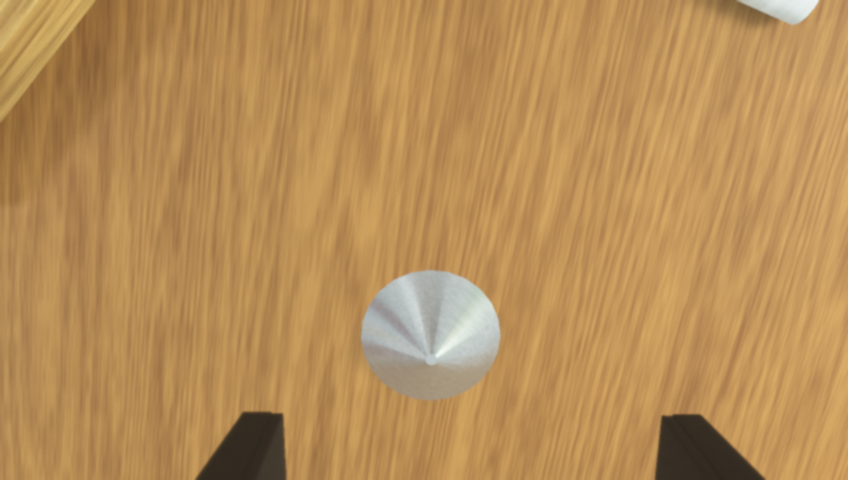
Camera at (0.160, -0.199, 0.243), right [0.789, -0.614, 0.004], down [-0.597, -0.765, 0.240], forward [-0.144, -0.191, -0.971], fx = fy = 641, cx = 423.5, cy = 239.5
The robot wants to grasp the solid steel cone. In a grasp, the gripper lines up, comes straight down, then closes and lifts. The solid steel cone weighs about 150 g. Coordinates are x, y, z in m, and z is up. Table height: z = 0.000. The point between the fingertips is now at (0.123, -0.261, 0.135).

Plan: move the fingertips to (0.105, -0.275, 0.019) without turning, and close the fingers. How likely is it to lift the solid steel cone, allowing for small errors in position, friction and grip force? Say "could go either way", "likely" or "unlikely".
unlikely

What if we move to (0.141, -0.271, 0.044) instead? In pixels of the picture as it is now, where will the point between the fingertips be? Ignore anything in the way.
(512, 299)

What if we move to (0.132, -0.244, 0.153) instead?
(459, 427)

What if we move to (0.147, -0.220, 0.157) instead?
(440, 265)

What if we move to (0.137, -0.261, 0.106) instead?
(508, 362)

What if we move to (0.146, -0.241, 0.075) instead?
(476, 241)
